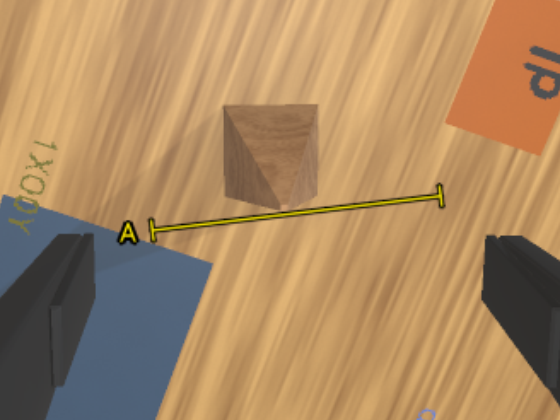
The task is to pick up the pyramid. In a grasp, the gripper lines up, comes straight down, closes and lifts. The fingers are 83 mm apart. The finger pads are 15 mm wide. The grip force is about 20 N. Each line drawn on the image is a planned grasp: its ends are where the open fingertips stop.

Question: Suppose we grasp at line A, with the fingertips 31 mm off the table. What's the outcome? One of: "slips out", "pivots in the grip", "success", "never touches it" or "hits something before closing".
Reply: success
